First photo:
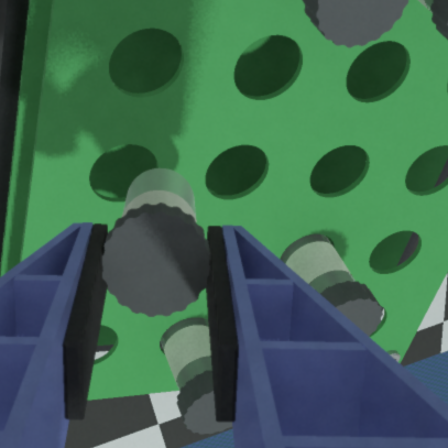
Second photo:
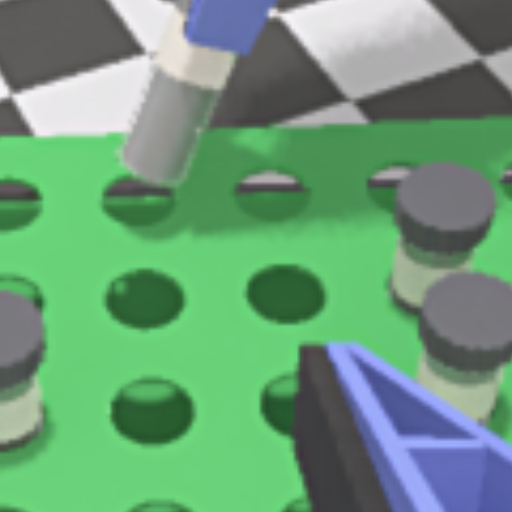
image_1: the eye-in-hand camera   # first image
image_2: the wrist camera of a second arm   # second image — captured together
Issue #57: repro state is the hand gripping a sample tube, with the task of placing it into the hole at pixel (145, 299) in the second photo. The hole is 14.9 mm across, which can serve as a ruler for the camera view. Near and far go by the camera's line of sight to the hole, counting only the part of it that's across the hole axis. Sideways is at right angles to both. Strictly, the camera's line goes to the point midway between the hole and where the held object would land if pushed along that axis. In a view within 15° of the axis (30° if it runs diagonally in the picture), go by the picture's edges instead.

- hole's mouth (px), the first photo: (237, 172)
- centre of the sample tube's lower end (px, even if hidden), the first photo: (160, 200)
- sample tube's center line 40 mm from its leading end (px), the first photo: (156, 260)
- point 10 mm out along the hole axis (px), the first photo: (253, 200)
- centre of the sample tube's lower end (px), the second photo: (148, 172)
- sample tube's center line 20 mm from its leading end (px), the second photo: (187, 74)
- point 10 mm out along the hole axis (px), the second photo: (145, 261)
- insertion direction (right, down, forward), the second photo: [0.03, 0.64, 0.77]
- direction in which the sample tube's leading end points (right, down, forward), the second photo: [-0.34, 0.83, 0.44]
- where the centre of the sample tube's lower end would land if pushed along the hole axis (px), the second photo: (148, 214)
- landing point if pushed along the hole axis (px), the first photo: (145, 167)

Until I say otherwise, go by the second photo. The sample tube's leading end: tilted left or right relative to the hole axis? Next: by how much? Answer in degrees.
left, 21°

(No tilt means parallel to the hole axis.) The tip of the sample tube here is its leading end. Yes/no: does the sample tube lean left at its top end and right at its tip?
no

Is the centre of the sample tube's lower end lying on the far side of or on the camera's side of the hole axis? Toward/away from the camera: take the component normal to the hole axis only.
far side

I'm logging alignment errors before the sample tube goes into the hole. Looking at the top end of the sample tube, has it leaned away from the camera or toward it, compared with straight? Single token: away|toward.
away

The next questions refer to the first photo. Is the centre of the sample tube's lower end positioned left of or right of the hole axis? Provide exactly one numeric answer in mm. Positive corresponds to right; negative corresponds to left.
-16.8

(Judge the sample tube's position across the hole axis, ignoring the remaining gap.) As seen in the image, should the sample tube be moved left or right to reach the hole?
Right
